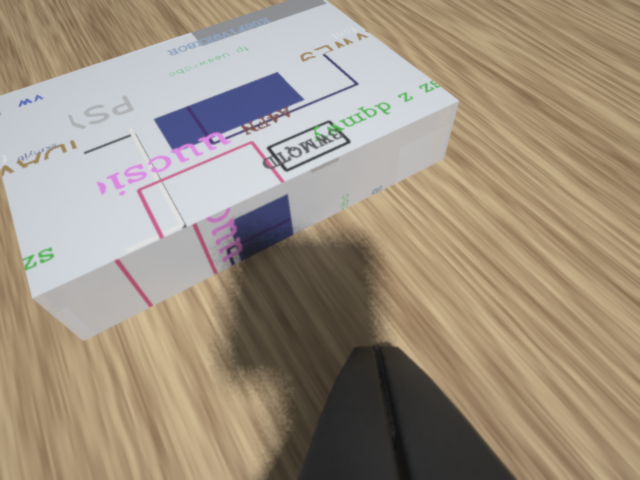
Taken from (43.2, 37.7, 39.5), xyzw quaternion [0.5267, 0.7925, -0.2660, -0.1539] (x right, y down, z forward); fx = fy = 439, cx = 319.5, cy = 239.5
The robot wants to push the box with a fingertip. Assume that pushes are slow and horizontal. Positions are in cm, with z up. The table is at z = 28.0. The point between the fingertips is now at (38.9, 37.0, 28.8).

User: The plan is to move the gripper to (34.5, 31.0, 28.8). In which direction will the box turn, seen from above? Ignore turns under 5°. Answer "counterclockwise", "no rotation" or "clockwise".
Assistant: no rotation

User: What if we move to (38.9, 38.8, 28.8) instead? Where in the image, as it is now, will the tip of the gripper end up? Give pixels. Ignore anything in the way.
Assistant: (443, 378)
